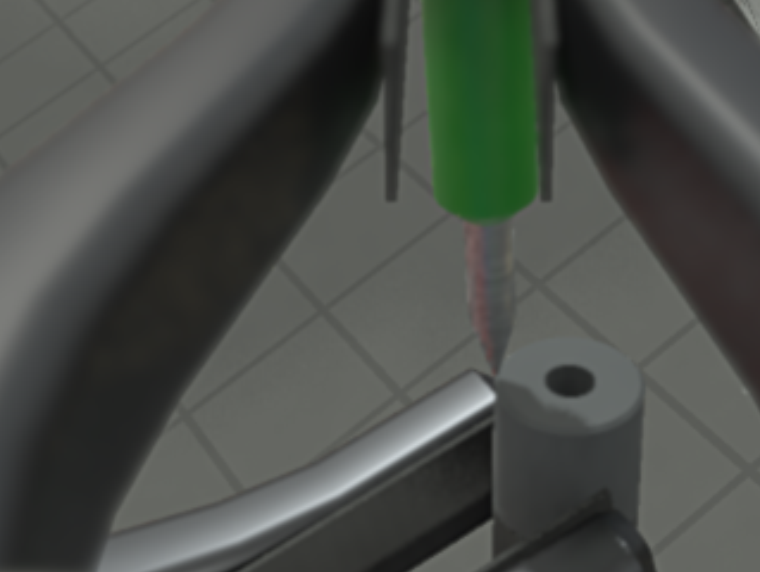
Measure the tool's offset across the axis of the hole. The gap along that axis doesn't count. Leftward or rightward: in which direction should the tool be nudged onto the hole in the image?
Rightward
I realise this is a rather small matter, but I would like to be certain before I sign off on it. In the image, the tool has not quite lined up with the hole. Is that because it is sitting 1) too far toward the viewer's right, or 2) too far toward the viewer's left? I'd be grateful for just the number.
2
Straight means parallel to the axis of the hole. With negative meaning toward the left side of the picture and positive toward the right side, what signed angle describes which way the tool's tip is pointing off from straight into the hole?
+3.0°
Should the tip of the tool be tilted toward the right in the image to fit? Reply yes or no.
no
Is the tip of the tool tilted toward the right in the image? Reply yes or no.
yes
